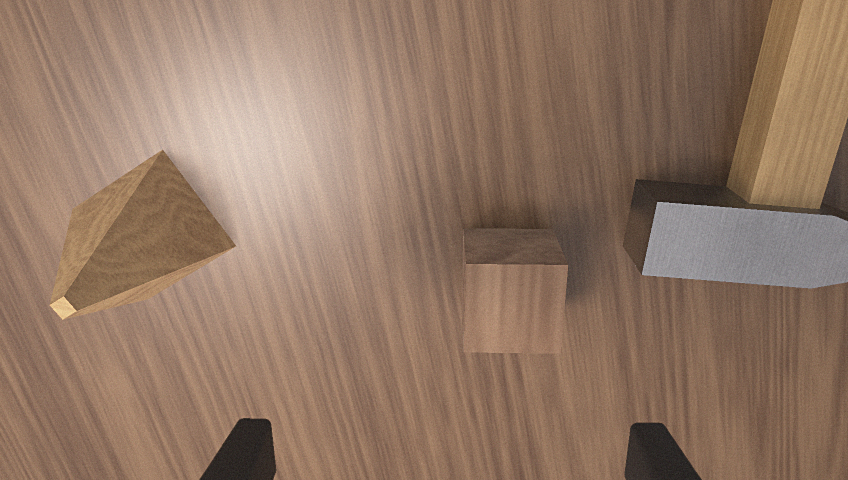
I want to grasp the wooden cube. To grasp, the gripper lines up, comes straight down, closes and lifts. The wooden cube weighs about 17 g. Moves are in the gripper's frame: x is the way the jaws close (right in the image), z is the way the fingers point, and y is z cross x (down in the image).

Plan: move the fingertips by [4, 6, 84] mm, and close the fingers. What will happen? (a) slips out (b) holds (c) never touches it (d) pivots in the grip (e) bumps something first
b

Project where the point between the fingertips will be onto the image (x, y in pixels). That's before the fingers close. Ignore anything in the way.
[458, 306]
